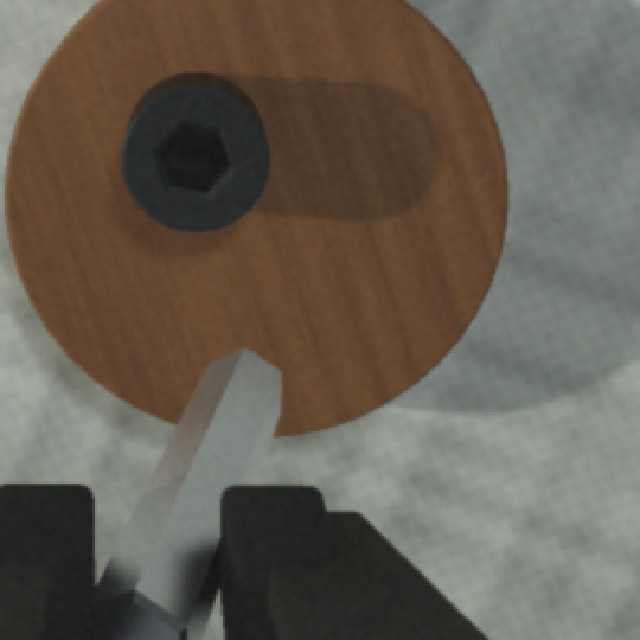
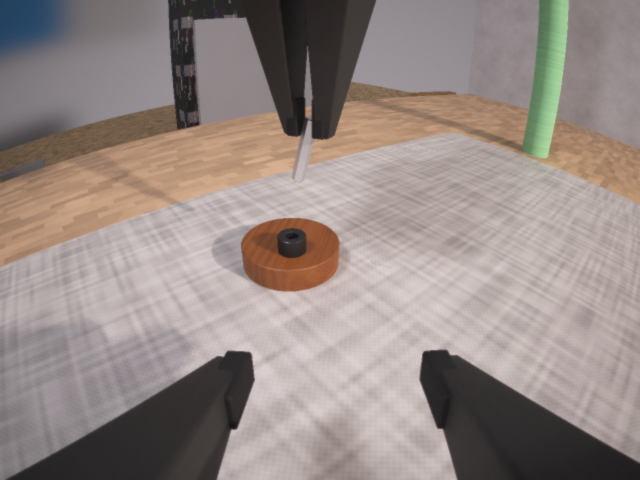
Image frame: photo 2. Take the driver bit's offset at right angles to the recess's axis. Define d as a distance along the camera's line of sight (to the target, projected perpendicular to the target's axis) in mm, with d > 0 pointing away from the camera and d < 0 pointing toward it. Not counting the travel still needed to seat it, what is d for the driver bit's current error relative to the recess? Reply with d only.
13

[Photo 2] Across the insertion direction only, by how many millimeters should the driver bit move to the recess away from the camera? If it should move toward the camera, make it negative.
-13 mm

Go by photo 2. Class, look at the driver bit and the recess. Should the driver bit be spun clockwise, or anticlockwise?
anticlockwise

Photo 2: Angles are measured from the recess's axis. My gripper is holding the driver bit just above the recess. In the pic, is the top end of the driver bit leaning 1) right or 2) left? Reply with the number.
1

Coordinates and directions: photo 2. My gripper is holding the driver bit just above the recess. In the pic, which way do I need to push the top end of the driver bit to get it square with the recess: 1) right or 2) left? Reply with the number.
2

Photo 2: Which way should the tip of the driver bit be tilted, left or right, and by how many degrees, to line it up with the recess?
Right, 12 degrees

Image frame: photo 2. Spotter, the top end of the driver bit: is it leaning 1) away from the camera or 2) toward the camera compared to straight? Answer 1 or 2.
2

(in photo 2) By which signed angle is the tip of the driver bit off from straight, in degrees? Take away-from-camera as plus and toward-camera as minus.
+5°

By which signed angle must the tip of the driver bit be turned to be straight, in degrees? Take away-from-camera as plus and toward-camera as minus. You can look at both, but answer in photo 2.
-5°

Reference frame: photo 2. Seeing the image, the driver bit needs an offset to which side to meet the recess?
The left
